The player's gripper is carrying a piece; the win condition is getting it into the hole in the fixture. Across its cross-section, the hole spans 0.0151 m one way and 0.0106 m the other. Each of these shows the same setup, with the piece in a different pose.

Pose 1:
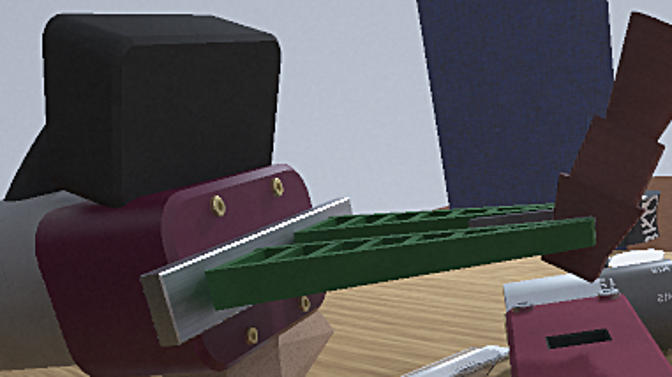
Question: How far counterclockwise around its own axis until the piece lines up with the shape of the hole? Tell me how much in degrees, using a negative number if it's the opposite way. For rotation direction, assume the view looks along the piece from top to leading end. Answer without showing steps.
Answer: 15
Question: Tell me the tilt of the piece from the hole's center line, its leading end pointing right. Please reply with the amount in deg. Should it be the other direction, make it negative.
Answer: -31
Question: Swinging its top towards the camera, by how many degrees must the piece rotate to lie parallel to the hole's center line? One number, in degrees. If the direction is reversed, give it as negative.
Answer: 3
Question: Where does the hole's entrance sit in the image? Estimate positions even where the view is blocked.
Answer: [577, 338]

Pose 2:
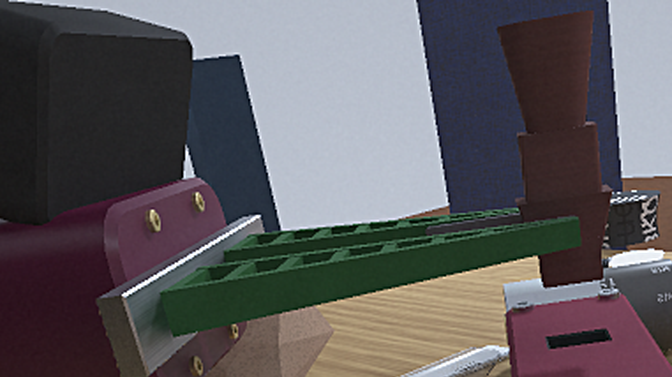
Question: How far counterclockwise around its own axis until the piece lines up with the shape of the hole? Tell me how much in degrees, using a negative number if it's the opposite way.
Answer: 0
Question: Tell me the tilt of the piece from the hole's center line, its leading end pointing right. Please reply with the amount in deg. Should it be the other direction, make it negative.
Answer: 0
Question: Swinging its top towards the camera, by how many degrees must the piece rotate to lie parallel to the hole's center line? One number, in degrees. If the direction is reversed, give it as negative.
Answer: 0
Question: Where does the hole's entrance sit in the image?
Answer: [577, 338]

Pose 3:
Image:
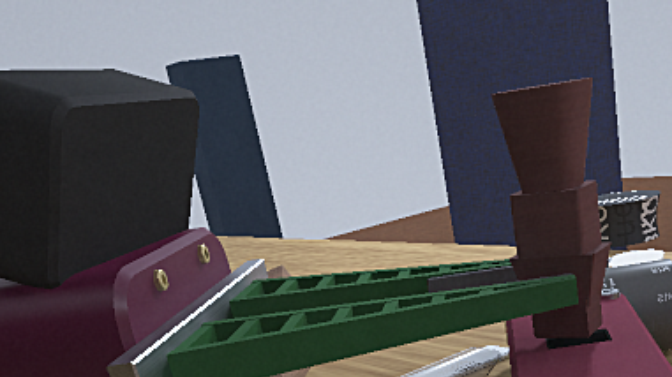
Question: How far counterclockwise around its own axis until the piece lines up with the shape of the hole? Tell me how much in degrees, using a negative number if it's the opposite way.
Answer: 26
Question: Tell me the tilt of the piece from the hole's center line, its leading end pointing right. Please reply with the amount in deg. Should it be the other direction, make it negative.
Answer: 0
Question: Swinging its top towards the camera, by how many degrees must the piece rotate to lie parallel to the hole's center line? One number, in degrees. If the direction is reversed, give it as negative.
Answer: 0
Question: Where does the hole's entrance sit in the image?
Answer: [577, 338]

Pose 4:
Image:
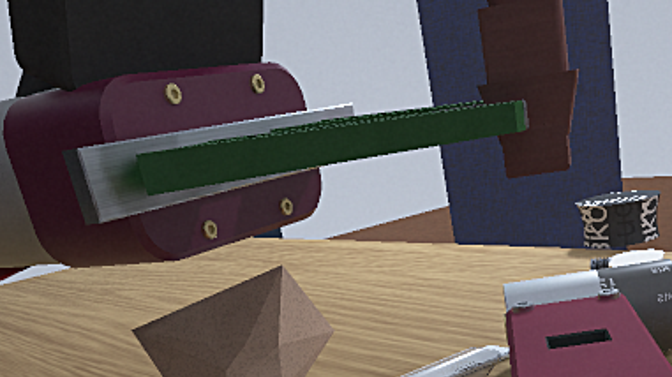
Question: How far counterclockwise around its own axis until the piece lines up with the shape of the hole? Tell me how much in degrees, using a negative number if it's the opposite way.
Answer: 8
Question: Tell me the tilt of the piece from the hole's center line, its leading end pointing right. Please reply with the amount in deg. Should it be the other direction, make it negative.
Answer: 0
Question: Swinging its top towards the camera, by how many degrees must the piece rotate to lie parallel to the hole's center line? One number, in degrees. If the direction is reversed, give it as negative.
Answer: 0
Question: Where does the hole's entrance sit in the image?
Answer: [577, 338]

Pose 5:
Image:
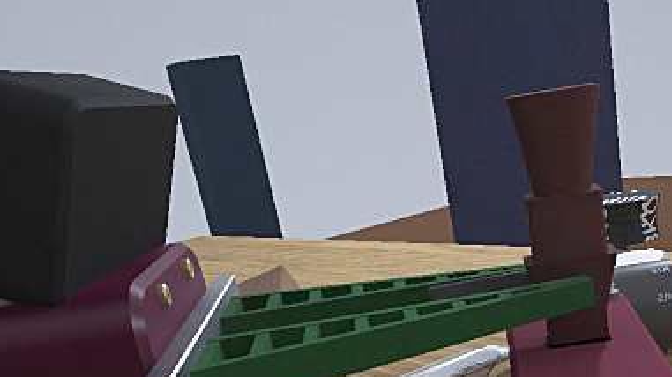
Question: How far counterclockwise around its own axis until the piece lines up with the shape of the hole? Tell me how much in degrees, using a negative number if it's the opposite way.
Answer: 0
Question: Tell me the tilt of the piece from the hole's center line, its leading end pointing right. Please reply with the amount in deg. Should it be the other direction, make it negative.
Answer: 0
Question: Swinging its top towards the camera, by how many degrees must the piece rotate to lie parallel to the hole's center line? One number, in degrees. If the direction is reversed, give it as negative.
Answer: 0
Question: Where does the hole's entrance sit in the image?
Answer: [577, 338]

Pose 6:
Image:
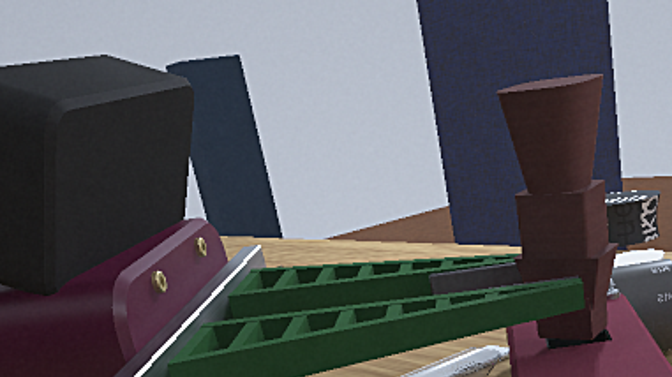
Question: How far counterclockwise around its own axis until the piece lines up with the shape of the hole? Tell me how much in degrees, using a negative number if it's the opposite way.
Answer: 29
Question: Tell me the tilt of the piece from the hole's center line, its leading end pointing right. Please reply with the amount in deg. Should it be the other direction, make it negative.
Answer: -1
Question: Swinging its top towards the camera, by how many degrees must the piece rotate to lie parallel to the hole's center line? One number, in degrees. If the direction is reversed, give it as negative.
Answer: -4
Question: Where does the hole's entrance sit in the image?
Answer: [577, 338]
